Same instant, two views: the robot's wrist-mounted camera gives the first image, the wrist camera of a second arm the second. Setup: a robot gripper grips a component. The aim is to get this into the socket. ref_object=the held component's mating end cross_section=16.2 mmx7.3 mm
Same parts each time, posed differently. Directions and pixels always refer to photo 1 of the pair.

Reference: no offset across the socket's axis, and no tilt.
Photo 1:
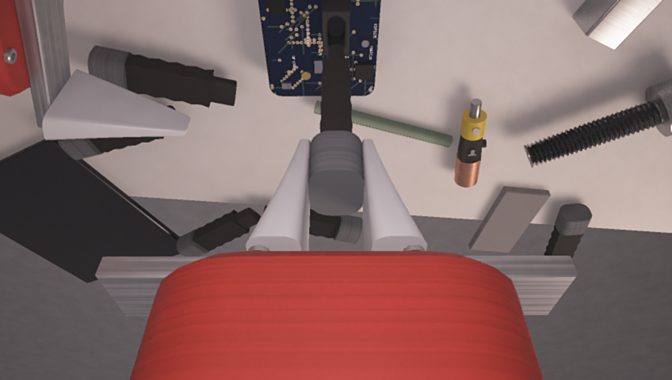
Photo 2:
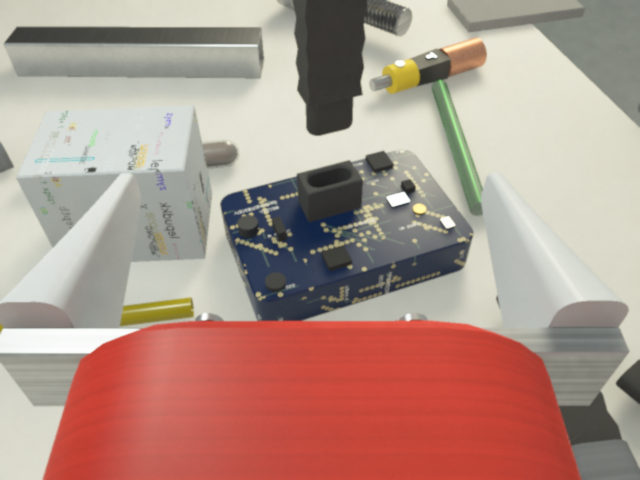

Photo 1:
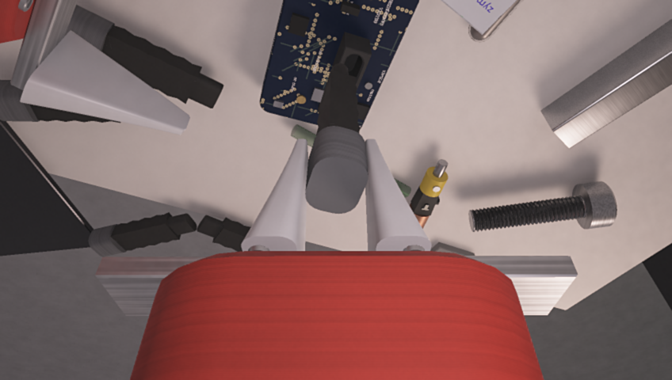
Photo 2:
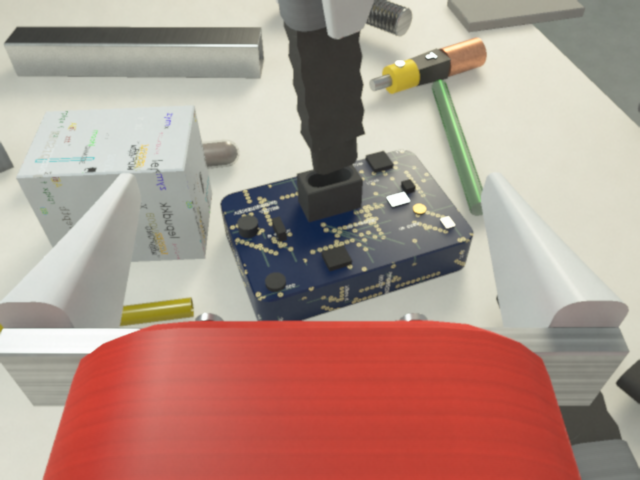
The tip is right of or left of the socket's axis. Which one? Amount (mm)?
Left, 6.4 mm

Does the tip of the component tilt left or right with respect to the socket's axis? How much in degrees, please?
Right, 1°

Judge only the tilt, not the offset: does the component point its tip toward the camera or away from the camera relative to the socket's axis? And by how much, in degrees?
Away, 7°

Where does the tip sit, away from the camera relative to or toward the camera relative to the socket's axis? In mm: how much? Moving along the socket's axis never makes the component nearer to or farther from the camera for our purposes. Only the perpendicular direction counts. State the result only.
Toward, 3.2 mm

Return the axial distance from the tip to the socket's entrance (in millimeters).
12.0 mm

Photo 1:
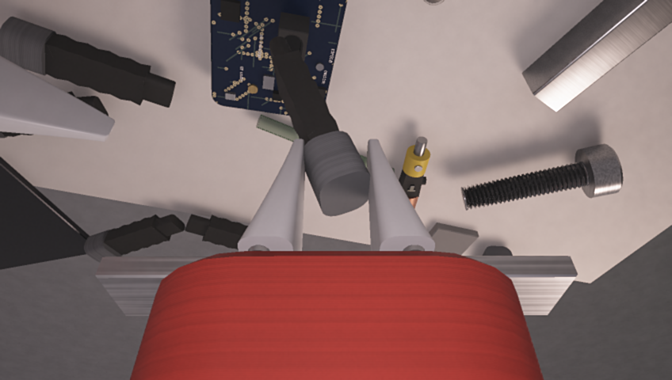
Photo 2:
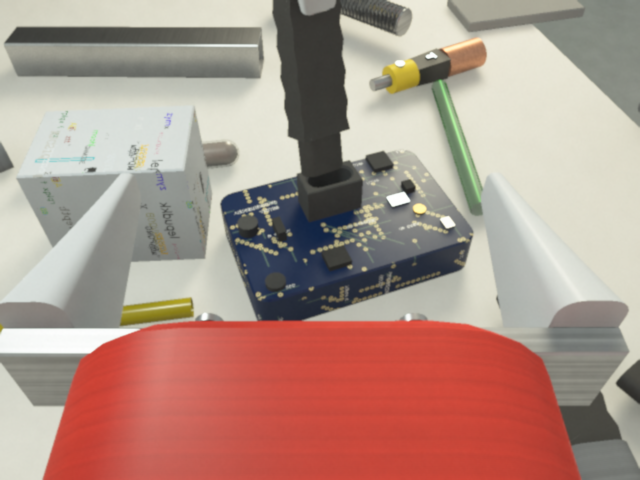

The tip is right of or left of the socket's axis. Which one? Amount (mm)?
Left, 4.6 mm

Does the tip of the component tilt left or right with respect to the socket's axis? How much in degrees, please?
Left, 21°

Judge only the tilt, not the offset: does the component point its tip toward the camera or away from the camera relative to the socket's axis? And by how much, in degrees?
Toward, 3°

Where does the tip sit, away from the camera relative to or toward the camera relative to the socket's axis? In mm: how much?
Toward, 4.4 mm

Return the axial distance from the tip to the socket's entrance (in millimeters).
8.0 mm

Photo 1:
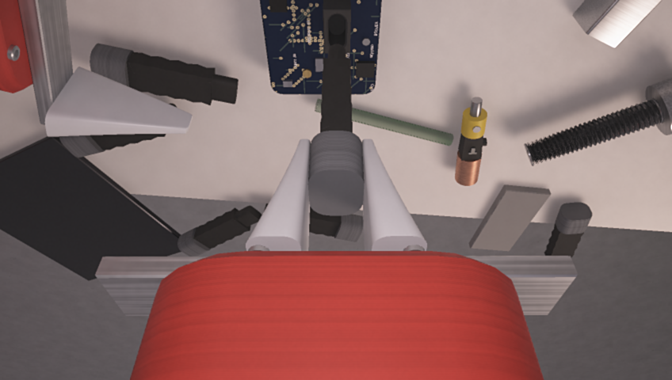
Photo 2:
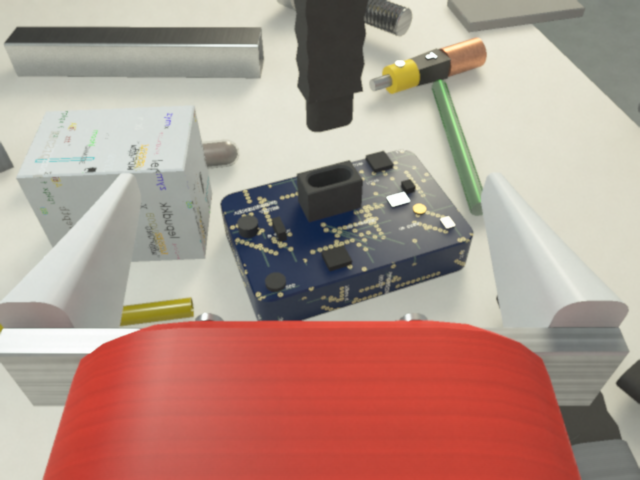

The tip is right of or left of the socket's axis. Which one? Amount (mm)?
0.0 mm

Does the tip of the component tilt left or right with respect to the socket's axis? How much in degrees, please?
0°

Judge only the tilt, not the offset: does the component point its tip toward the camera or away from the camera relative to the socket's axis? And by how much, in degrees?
0°

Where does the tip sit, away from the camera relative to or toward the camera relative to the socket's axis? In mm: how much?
0.0 mm

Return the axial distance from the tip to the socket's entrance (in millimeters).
23.4 mm

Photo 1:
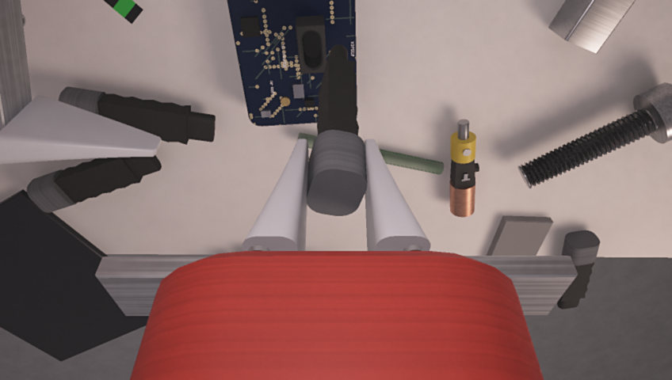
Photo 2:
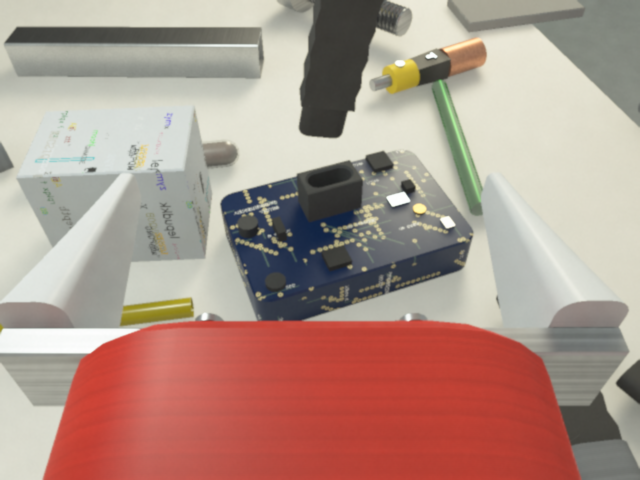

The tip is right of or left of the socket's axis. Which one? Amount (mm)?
Right, 9.9 mm

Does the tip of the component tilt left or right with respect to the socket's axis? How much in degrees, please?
Right, 4°

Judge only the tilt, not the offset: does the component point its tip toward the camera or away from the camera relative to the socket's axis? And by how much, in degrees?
Toward, 10°

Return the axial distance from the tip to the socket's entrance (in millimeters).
13.0 mm
